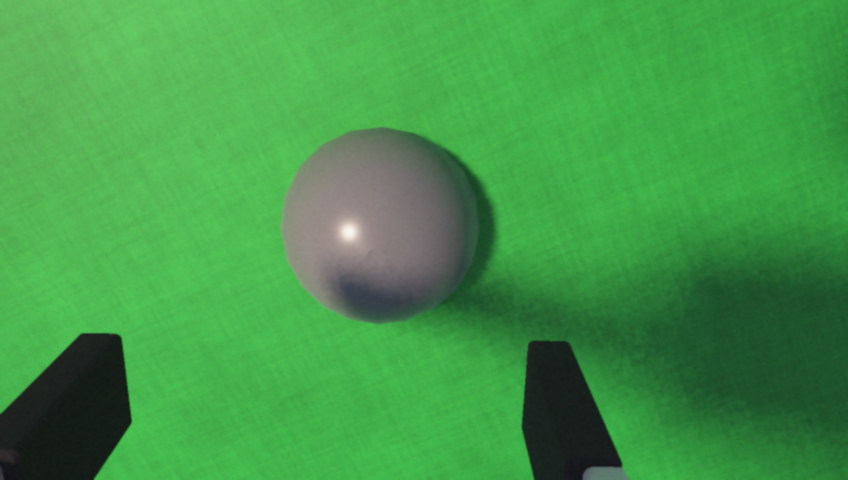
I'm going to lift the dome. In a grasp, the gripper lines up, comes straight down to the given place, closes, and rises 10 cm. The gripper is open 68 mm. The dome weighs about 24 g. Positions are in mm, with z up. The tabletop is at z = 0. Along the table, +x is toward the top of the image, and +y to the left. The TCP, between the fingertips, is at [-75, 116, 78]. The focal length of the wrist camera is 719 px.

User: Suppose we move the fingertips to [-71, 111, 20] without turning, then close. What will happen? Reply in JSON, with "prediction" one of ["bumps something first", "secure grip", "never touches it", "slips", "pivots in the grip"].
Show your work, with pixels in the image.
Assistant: Open fingertips: [236, 244] and [512, 250]
Their height above the table: 20 mm
Way in: clear.
The fingers overlap it by 7 mm from their tips.
They meet a corner or a slope.
That's too steep for friction to hold.
Answer: {"prediction": "slips"}
